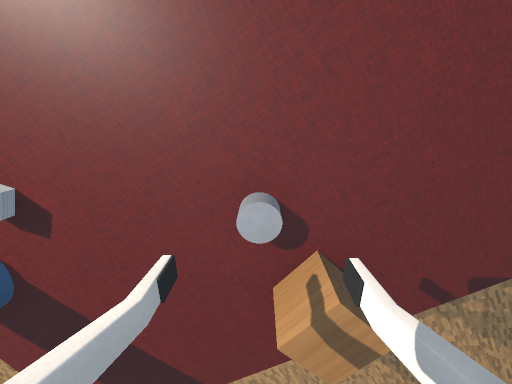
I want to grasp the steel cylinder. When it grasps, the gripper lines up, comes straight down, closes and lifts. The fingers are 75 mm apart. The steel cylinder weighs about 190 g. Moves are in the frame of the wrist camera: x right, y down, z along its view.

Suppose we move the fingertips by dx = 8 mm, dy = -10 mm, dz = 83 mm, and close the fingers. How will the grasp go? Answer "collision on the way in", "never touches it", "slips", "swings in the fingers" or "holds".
holds
